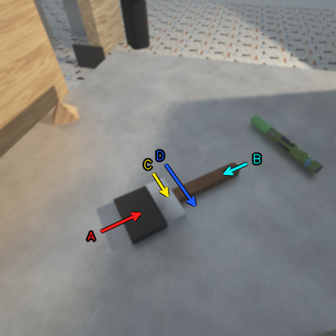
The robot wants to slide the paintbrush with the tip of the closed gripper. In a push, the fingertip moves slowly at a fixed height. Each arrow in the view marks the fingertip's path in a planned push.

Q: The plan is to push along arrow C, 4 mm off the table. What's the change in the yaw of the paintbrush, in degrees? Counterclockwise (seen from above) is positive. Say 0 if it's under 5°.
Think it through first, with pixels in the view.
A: The push goes from (153, 174) to (167, 195).
In the view, it goes mostly down.
The center of mass is at (170, 198).
The push's line passes through the center of mass.
Pushing down, through the center of mass, slides it with almost no turn.
Answer: 0
